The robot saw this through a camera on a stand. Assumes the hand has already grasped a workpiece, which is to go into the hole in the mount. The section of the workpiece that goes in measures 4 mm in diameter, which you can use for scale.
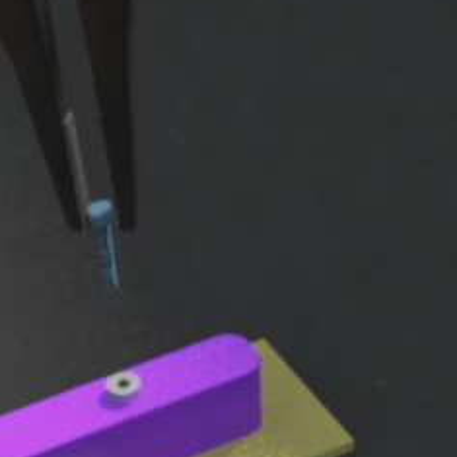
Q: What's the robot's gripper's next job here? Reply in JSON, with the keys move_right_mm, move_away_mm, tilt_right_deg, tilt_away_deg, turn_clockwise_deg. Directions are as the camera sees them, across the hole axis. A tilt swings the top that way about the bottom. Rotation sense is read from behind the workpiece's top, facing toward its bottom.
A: {"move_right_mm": 0.0, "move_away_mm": -0.1, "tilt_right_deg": 0, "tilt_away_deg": 0, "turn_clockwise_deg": 0}

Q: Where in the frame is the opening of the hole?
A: (123, 383)

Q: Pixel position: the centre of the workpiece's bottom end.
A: (111, 285)

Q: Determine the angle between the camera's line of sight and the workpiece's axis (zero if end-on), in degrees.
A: 53

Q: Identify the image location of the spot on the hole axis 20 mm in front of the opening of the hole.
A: (118, 340)

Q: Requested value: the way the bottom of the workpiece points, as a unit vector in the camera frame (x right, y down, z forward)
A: [0.09, 0.72, 0.69]

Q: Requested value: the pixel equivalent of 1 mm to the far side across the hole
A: 1.8

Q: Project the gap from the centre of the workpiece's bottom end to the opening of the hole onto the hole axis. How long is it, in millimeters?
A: 44.4 mm

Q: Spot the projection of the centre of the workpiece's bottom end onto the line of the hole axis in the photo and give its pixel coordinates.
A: (111, 285)

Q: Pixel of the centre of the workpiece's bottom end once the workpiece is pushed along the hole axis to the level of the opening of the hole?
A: (123, 383)

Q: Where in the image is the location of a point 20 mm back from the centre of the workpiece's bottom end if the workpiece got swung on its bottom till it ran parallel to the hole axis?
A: (105, 237)

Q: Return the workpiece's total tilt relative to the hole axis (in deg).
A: 0
